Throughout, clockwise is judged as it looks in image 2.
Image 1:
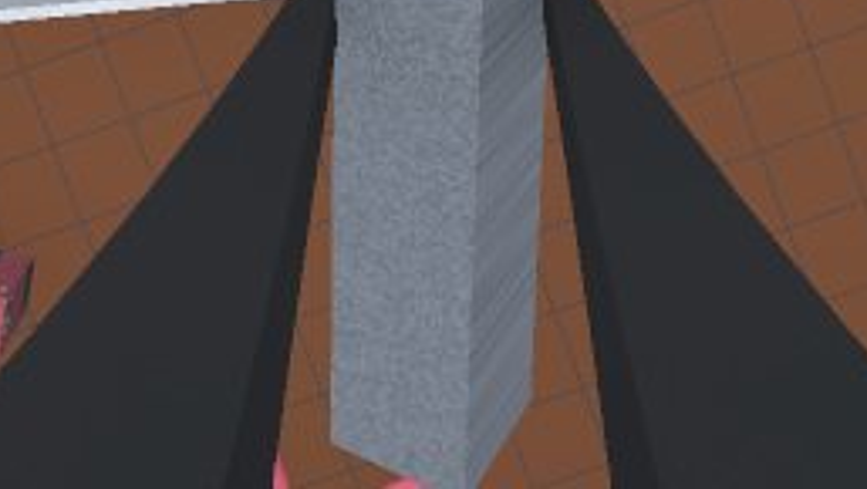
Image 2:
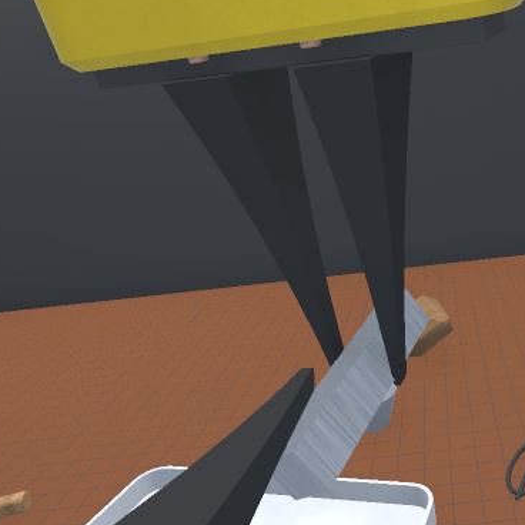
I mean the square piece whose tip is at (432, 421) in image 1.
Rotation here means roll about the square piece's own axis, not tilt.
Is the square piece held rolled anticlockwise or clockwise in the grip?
Anticlockwise
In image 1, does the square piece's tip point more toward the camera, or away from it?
Away
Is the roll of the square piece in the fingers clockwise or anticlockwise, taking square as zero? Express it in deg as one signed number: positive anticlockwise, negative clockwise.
28
